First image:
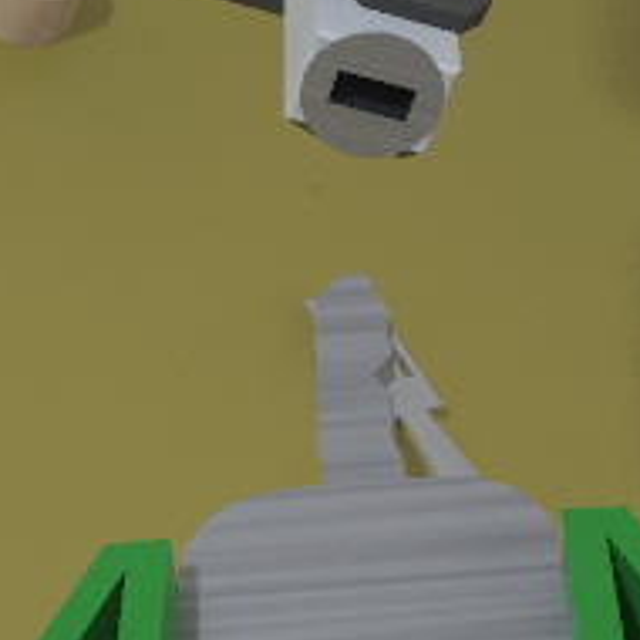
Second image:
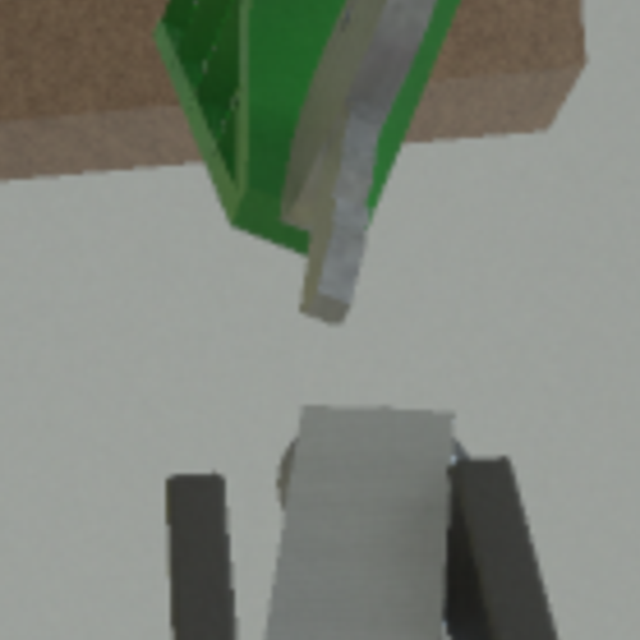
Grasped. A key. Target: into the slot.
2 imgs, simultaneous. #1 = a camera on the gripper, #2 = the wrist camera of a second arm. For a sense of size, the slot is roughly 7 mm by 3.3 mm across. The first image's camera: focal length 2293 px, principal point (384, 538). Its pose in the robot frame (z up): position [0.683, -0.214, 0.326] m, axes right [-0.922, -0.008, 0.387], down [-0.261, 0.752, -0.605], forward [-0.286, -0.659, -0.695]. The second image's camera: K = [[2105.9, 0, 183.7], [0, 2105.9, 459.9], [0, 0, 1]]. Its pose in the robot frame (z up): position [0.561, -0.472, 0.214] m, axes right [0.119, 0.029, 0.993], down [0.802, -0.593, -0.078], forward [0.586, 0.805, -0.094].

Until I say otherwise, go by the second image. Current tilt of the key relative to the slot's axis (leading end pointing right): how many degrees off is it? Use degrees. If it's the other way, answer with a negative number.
0.5
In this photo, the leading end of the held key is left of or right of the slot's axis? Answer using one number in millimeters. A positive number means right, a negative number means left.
-4.6
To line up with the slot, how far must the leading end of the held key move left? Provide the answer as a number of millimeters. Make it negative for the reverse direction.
-4.6
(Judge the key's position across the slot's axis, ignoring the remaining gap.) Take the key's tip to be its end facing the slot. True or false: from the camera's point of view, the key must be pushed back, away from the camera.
False
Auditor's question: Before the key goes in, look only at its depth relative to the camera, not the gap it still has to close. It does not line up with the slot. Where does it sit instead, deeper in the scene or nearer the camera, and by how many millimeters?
Deeper in the scene, 1.1 mm
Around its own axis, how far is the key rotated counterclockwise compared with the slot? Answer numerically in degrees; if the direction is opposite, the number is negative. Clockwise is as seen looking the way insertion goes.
22.6
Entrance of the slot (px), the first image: (372, 96)
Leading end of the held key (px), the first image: (354, 287)
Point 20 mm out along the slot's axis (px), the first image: (380, 234)
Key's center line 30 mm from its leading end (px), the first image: (368, 550)
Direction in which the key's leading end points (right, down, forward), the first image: [-0.04, -0.69, 0.72]
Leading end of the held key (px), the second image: (329, 308)
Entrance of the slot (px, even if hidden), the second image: (377, 489)
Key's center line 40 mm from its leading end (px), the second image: (365, 46)
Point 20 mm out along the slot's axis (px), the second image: (396, 311)
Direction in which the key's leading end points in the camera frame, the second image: [-0.13, 0.61, -0.78]
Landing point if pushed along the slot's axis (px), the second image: (300, 493)
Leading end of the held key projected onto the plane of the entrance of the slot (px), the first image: (348, 139)
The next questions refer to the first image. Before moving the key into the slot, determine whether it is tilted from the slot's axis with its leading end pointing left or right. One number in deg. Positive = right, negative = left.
-0.4
